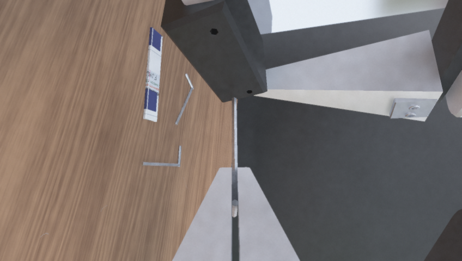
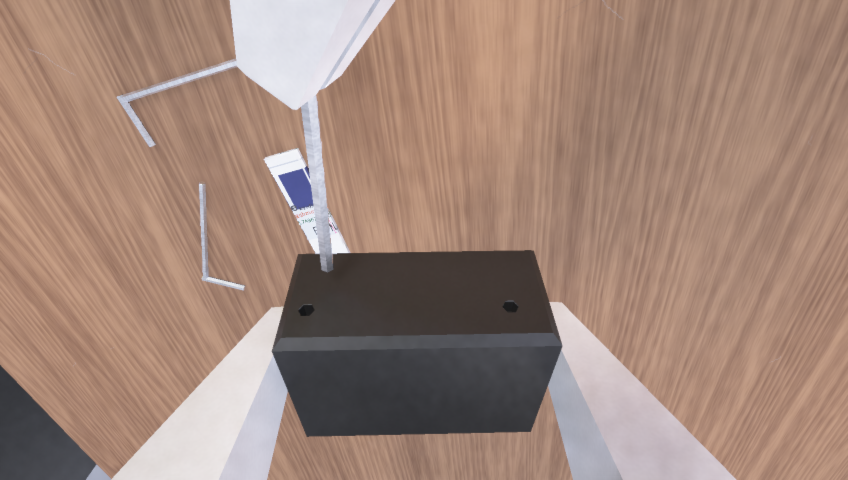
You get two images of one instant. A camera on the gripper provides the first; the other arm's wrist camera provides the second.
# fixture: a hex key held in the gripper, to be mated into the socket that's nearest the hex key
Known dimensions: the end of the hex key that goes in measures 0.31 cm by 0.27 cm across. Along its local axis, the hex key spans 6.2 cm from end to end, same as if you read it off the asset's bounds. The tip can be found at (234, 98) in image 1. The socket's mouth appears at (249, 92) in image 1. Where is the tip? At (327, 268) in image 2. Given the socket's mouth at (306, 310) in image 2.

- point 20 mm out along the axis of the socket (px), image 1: (250, 121)
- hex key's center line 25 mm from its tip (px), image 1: (234, 135)
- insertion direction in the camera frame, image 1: [0.00, -0.89, 0.45]
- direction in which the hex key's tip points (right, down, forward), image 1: [0.00, -0.85, 0.52]
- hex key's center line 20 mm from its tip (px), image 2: (320, 201)
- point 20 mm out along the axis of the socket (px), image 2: (288, 246)
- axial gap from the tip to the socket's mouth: 5.5 mm
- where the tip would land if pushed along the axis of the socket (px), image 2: (331, 283)
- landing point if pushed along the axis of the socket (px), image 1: (233, 90)

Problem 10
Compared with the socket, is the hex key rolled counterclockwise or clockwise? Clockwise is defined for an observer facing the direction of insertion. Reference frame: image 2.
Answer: clockwise

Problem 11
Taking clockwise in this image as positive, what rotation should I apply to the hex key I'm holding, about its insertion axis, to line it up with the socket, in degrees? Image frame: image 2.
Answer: -23°

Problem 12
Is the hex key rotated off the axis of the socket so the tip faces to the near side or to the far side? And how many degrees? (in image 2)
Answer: 3° to the far side

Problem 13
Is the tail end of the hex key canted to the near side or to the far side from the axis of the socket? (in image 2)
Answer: near side

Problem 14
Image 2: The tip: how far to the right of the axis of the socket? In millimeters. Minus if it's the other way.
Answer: 6.9

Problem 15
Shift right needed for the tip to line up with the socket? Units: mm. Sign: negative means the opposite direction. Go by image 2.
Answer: -6.9

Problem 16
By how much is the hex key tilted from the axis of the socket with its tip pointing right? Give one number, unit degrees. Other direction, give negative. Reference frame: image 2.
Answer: -4

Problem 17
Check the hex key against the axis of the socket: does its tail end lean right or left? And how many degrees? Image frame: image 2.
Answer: 4° right

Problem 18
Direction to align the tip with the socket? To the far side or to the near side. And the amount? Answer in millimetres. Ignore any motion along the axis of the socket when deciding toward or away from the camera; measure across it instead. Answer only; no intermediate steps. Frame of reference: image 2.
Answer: 6.1 mm to the near side

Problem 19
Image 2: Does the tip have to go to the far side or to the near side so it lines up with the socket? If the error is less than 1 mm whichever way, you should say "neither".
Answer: near side

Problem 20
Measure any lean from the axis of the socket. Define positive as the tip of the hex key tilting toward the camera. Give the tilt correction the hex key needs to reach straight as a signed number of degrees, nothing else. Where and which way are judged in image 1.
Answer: 5

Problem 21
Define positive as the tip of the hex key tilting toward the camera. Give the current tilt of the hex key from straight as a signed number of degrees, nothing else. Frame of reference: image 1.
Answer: -5
